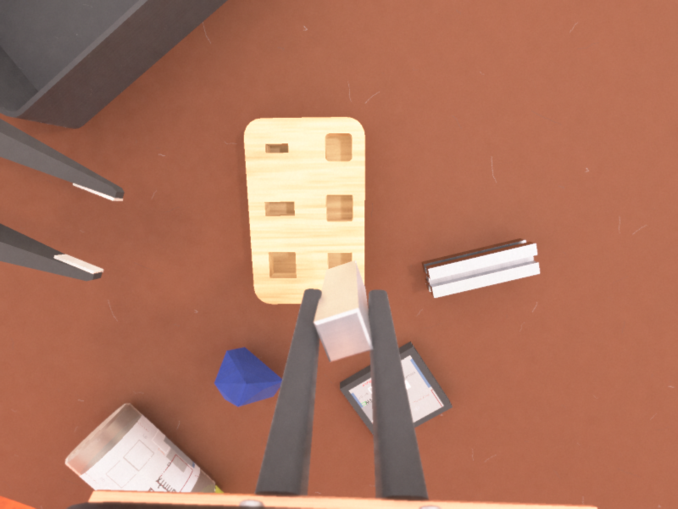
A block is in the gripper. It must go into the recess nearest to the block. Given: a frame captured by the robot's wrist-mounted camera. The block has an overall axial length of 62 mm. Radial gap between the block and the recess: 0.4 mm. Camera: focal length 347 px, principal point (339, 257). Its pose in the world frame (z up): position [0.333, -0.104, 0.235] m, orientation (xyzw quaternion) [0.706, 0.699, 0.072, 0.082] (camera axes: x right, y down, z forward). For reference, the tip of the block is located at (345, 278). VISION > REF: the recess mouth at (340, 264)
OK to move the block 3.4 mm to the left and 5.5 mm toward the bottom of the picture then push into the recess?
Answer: Not yet. Twist the block 19 degrees clockwise, as seen from its rear end. Then make that move, and guide it straight in.

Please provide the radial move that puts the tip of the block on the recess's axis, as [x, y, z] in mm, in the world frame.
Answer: [5.5, -3.5, 0.0]

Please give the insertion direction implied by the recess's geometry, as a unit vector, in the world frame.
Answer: [0.00, 0.00, -1.00]

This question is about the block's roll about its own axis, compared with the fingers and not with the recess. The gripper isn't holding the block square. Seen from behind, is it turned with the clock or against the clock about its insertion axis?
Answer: It's turned against the clock.

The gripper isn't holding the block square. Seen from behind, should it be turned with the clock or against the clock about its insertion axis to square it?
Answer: It should be turned with the clock.

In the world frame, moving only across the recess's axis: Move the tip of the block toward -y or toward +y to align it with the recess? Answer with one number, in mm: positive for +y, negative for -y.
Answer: -3.5

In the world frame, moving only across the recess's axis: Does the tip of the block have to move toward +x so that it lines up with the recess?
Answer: yes

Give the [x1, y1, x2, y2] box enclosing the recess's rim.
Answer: [327, 252, 352, 276]

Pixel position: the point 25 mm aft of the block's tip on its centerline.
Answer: (345, 296)

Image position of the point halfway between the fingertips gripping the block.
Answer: (345, 298)

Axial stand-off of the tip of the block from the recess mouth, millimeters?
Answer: Can't tell exactly from nearly end-on: roughly 34 to 57 mm. A look from the side would help.

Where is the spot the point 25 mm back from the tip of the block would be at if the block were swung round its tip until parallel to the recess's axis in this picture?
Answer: (346, 294)

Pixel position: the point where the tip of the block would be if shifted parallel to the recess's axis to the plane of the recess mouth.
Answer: (345, 256)
